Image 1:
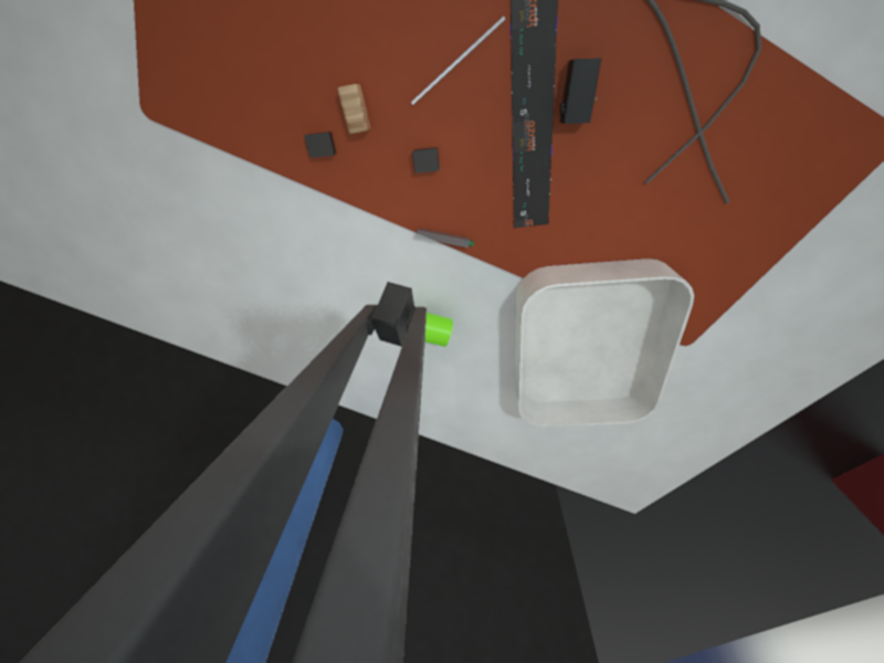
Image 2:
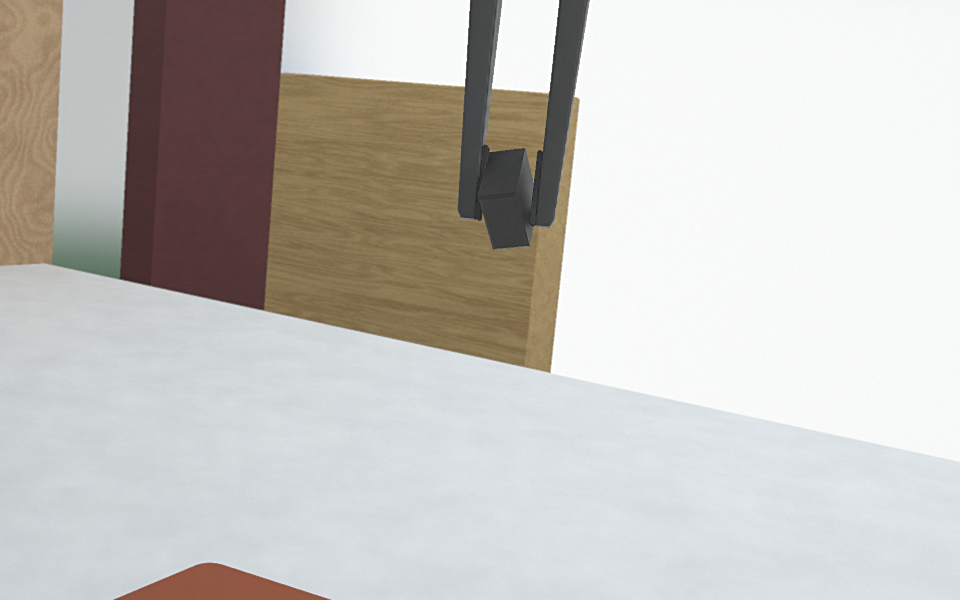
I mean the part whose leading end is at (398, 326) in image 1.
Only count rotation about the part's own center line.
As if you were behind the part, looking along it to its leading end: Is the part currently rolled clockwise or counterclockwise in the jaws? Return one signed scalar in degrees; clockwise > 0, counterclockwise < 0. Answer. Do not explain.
14.4

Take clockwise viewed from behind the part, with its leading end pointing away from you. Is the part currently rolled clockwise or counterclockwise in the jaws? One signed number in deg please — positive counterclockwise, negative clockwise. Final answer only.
-14.4

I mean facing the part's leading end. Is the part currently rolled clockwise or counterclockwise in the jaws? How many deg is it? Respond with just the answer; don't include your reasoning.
Counterclockwise, 14.4°

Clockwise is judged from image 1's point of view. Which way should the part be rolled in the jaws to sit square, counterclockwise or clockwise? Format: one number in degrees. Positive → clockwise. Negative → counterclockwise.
-14.4
